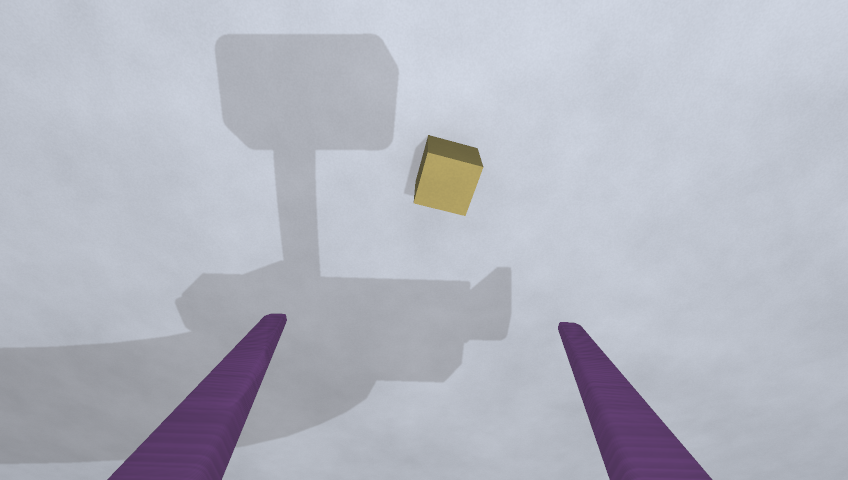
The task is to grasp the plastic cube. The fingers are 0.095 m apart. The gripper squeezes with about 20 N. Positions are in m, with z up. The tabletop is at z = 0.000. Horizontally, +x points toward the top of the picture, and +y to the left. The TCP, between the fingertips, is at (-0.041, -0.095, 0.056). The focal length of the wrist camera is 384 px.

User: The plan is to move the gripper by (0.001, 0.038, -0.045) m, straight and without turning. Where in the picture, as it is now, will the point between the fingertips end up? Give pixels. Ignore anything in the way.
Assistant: (339, 246)

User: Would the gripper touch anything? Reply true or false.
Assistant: false

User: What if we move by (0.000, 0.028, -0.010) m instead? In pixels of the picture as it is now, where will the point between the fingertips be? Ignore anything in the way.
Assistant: (348, 302)
